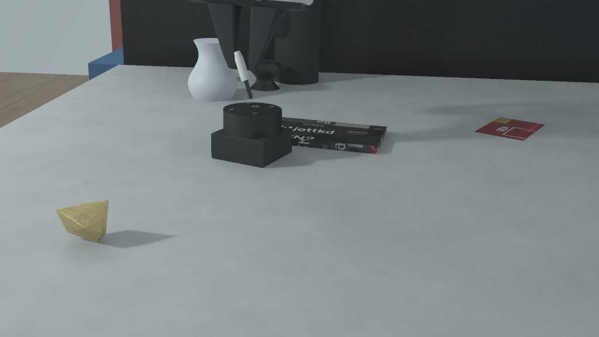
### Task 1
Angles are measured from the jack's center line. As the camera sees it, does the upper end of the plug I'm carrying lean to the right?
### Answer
No

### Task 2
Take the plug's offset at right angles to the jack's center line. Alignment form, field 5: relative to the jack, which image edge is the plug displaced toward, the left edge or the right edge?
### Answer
Left edge

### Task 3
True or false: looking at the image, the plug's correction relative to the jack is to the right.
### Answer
True

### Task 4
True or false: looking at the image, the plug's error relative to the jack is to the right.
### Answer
False
